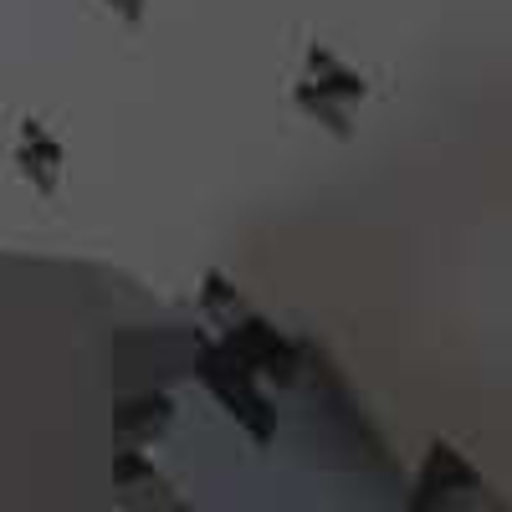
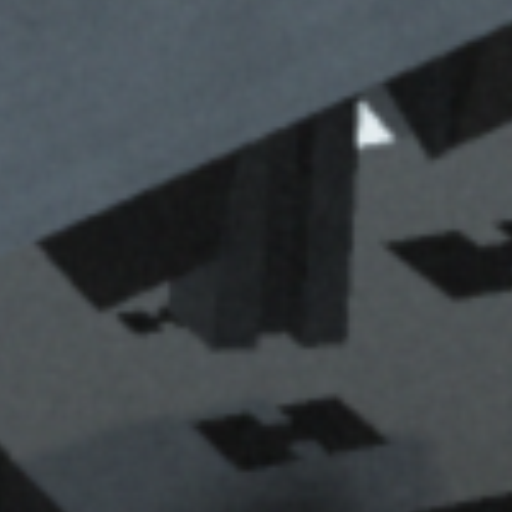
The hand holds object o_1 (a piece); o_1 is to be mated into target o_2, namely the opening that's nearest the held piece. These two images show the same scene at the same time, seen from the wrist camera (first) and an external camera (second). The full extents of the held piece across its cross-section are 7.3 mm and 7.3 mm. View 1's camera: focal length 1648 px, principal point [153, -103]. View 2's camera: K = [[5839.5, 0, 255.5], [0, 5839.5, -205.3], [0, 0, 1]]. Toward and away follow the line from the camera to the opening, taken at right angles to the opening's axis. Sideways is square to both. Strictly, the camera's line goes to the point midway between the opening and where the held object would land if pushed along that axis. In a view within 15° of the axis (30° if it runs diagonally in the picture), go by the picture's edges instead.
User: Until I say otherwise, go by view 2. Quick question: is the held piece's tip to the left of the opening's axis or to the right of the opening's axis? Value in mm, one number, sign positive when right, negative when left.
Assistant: -1.3

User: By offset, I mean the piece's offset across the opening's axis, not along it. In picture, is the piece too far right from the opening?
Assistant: No

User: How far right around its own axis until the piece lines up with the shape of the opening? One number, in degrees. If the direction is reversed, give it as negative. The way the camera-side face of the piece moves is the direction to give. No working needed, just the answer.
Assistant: 0

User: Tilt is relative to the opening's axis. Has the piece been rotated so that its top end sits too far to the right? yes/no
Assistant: yes

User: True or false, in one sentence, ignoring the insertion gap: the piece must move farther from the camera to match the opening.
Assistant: False, it must not move farther from the camera.

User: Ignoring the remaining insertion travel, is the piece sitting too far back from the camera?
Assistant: Yes.
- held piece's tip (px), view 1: [145, 352]
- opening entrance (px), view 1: [238, 357]
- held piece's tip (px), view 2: [256, 328]
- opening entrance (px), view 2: [289, 433]
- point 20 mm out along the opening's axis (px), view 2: [261, 64]
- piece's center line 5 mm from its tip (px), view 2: [261, 235]
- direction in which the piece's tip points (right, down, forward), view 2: [-0.06, 0.98, 0.20]
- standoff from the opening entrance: 4.8 mm
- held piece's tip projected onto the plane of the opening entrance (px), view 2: [262, 414]
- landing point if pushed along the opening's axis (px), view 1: [202, 325]
